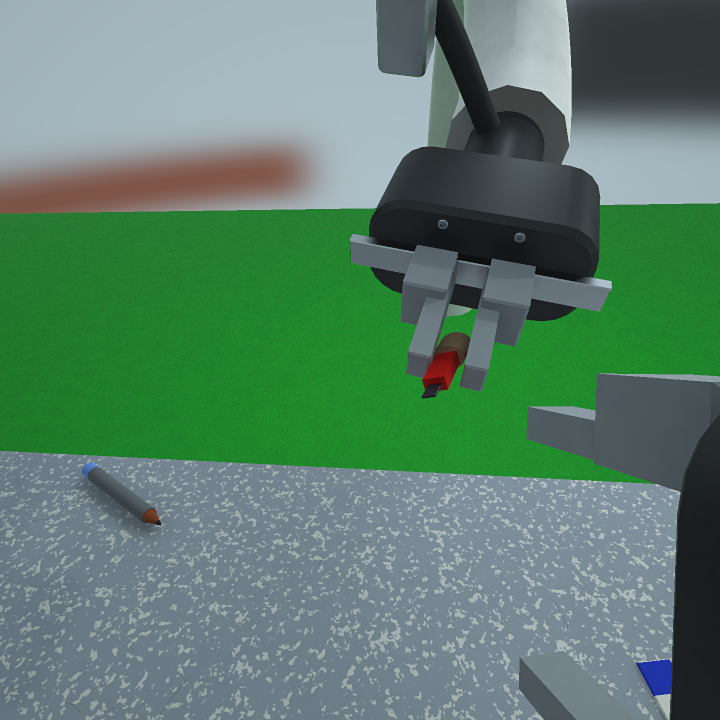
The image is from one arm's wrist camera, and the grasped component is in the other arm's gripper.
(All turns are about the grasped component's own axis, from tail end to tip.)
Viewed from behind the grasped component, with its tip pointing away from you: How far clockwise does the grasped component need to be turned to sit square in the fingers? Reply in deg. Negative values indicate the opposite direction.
-26.2
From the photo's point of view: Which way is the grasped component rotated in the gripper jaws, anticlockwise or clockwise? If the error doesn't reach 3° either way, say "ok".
Anticlockwise
